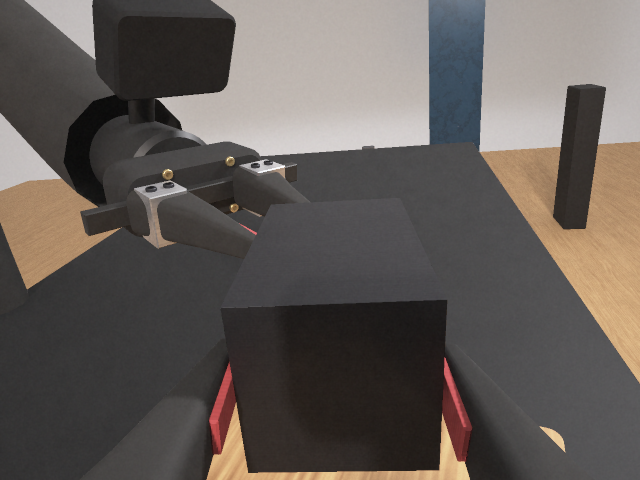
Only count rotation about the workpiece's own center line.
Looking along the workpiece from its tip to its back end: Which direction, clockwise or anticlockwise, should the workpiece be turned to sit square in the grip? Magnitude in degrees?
4.3° anticlockwise
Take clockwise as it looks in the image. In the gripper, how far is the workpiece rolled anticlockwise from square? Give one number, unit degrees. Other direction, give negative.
4.3
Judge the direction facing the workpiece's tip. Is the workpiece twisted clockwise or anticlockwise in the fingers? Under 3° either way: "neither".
Clockwise
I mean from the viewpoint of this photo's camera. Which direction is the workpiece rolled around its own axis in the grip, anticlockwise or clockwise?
Anticlockwise
